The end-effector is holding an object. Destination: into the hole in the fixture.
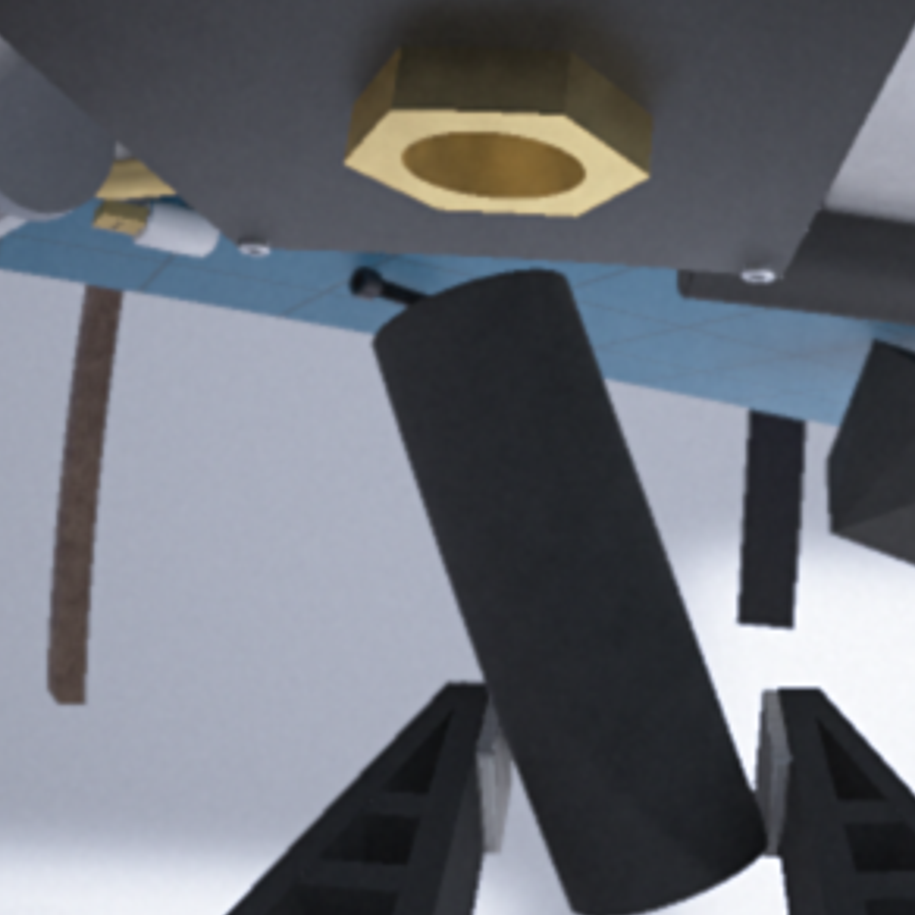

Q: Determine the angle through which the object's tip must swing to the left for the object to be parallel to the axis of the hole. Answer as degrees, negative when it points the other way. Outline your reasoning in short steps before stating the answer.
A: Tip at [470, 314]
50 mm back along its center line: [620, 739]
If it were straight, that would be at [437, 760]
The difference has a component of 178.8 px to the right
At about 9.1 px/mm, that's 178.8 / 9.1 = 19.6 mm
Its tail end leans asin(19.6 / 50) = 23° that way, so its tip points to the left
Final answer: -23
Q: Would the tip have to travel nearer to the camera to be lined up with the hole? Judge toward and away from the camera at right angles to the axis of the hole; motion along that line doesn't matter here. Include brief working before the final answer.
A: Tip at [470, 314], hole at [493, 167]
Gap along the axis ≈ 21.8 mm
Pushed straight in, it lands at [490, 137]
Its miss has a component of 30.4 px nearer to the camera
Scale that way ≈ 3.0 px/mm
Offset = 30.4 / 3.0 = 10.1 mm
Final answer: no
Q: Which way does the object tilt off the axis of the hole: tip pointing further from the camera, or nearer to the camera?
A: further
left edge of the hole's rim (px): [401, 159]
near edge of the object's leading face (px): [469, 280]
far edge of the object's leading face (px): [471, 343]
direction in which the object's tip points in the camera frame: [-0.34, -0.94, 0.10]
